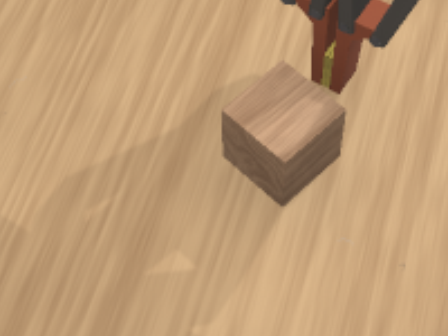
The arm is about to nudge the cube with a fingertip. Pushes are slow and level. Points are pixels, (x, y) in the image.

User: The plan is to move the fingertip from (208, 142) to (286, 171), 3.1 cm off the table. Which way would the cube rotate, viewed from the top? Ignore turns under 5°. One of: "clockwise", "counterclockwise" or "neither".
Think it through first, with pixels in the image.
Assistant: In the image, it goes mostly right.
The center of mass is at (282, 133). Projected to the push's height, it's at (283, 119).
The push's line passes below the center of mass.
Pushing right, below the center of mass, turns it counterclockwise.
Answer: counterclockwise
